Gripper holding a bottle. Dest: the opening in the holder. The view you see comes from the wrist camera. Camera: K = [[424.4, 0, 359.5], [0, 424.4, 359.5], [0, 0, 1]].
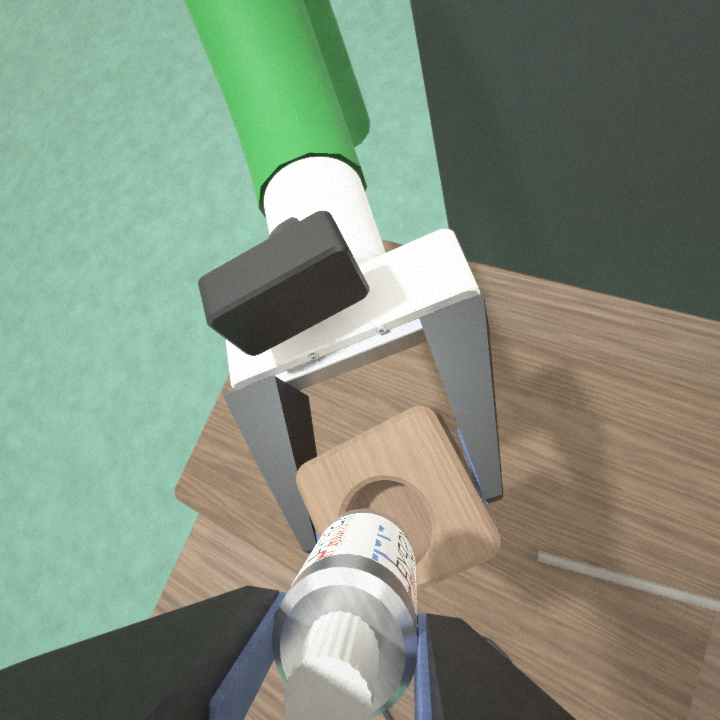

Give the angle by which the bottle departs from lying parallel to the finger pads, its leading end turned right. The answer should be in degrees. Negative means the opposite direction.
0

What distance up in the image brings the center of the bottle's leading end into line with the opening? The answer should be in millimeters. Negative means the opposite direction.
-4

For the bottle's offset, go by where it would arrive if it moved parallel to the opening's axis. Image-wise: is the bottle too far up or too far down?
Too far up

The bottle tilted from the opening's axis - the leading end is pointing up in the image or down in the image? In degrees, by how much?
5 degrees up

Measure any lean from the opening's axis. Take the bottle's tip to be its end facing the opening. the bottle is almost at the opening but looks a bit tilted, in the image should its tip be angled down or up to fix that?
its tip should be angled down.

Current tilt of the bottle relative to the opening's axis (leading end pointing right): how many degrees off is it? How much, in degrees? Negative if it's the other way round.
-7

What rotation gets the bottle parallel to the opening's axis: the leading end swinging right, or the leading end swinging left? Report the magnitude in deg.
7 degrees right

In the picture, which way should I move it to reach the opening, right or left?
left

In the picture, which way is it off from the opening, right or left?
right
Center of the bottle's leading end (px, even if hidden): [366, 555]
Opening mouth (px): [385, 527]
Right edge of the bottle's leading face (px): [407, 556]
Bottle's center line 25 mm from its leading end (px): [354, 603]
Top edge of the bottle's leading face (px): [366, 514]
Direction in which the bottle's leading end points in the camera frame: [0.12, 0.07, 0.99]
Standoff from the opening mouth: 49 mm
